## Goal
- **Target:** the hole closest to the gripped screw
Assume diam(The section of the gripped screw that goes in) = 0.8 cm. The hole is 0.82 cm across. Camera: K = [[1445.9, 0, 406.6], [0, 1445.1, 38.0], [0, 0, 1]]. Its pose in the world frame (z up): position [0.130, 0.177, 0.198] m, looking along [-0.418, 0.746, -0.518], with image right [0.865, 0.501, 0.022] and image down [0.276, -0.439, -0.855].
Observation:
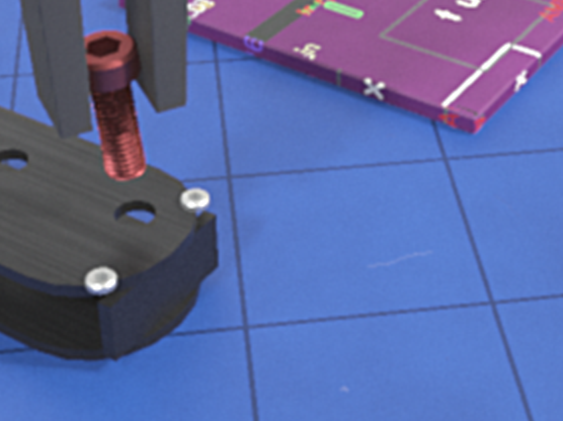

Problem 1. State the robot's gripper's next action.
Swing the gripped screw's upper end 4° right and 3° to the far side, pivoting on its leading end. Move the gripped screw 0.8 mm right. Then guide it straight in.
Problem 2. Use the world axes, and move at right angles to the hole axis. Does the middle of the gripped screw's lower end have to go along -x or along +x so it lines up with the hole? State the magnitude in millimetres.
+x, 0.7 mm
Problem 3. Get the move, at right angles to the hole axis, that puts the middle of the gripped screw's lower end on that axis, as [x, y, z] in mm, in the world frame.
[0.7, 0.4, 0.0]
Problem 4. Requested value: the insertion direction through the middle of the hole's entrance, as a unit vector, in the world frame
[0.00, 0.00, -1.00]
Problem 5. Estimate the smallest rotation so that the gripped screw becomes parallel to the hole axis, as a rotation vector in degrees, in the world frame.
[-5, 1, 0]
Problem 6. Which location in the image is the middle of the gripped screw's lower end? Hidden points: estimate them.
(126, 168)
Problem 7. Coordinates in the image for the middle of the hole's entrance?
(134, 213)
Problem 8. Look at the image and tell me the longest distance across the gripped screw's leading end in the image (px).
40 px
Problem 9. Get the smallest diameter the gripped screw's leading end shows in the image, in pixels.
24 px
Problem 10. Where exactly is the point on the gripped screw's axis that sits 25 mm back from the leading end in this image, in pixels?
(106, 64)
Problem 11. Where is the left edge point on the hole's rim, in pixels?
(113, 215)
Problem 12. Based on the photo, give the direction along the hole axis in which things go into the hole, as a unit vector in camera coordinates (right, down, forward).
[-0.02, 0.85, 0.52]
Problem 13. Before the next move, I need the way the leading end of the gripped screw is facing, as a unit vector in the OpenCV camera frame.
[0.04, 0.82, 0.57]
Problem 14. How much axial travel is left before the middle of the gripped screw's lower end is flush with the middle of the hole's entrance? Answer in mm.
11.0 mm
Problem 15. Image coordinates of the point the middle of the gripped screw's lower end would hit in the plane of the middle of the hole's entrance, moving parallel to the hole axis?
(130, 213)
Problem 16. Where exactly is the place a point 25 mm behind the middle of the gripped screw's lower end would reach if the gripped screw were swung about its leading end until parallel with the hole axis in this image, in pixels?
(115, 59)
